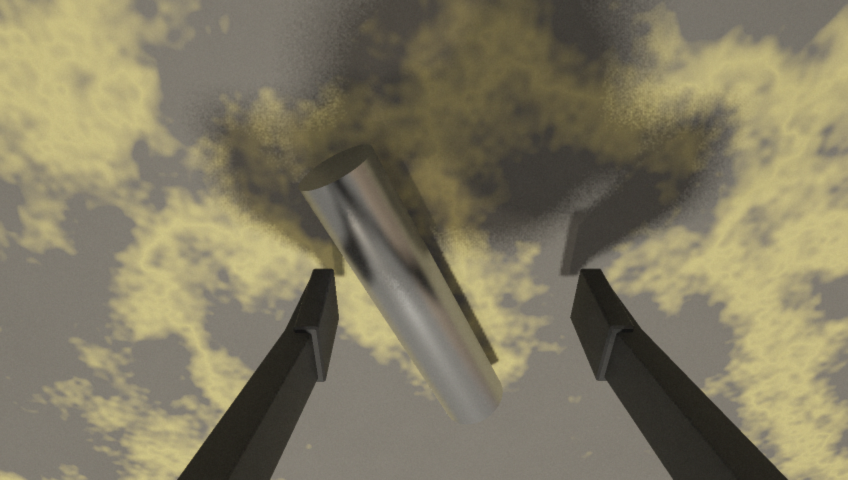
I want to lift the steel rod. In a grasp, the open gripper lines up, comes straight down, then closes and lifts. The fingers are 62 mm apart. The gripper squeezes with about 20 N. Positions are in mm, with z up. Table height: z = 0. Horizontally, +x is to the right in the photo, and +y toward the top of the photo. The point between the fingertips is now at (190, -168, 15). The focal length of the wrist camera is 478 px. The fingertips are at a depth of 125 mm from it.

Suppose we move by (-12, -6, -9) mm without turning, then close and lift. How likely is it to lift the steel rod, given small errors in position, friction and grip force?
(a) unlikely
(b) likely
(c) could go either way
b

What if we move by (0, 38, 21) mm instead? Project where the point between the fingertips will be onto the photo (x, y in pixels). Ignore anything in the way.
(471, 199)

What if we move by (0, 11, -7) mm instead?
(455, 245)

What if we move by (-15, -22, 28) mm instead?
(395, 443)

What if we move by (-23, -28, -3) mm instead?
(376, 365)
